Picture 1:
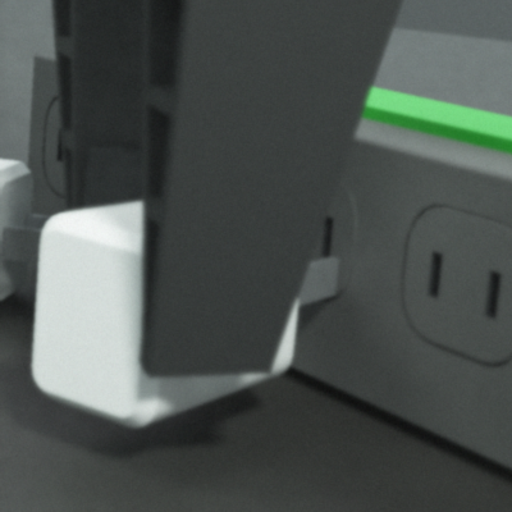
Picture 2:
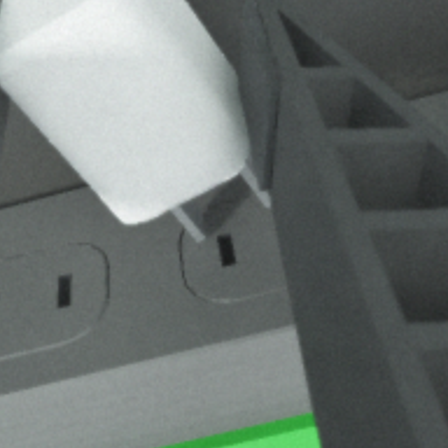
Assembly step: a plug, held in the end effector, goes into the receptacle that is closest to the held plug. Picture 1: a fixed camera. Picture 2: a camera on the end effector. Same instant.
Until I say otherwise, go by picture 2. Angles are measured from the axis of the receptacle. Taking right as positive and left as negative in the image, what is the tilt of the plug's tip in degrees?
17°
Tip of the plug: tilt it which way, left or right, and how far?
17° to the left
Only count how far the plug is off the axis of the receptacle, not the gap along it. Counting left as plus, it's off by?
3 mm
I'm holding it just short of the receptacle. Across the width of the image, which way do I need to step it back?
To the right.
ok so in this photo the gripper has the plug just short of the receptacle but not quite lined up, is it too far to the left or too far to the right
too far to the left
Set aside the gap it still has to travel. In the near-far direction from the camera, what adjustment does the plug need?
Move it nearer the camera.
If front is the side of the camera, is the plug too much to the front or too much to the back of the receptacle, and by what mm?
Too much to the back, 6 mm.
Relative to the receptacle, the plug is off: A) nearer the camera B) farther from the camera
B
